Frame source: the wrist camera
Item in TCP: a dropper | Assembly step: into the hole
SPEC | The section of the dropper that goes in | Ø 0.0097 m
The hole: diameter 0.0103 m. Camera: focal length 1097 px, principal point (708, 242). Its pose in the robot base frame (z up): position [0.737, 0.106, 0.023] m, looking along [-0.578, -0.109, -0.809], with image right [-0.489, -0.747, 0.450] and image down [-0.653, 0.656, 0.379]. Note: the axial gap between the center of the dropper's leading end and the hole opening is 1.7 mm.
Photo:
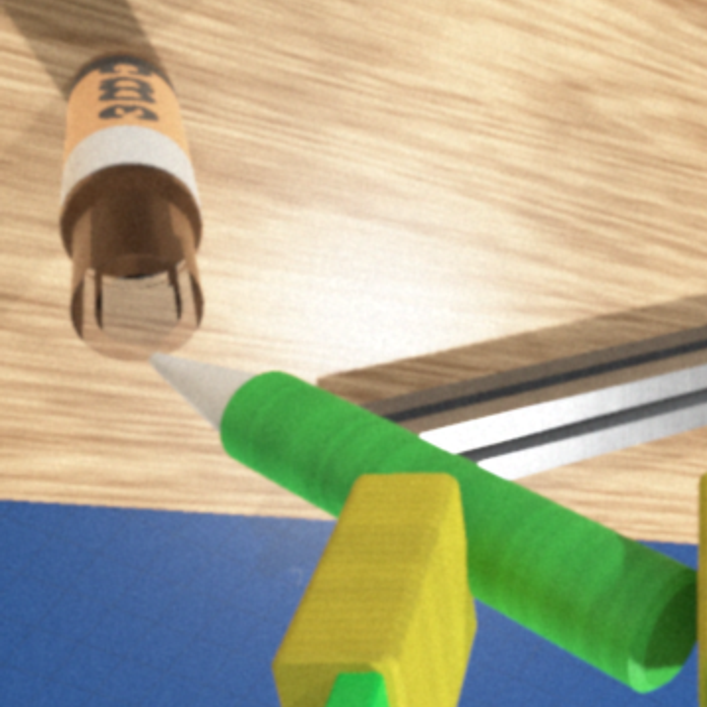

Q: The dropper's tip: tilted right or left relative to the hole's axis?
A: left
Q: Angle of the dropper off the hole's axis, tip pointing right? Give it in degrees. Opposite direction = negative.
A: -28
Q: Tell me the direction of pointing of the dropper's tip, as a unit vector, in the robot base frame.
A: [0.26, 0.40, -0.88]
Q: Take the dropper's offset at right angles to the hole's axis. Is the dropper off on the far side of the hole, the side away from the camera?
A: Yes
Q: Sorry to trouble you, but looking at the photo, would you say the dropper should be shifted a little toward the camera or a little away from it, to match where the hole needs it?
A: toward
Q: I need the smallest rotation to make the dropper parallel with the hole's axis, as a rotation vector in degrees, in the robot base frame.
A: [-24, 16, 0]
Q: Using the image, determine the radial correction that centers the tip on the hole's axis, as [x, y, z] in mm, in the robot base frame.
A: [6.1, -3.3, 0.0]
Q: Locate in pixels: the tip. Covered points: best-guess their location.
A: (155, 359)
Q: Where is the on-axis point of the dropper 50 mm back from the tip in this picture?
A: (413, 495)
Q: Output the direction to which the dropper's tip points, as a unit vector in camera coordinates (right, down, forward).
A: [-0.82, -0.24, 0.51]
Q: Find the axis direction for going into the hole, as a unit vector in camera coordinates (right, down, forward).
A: [-0.45, -0.38, 0.81]
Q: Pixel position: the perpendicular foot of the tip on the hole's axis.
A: (139, 315)
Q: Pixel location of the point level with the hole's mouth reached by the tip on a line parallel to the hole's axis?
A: (155, 353)
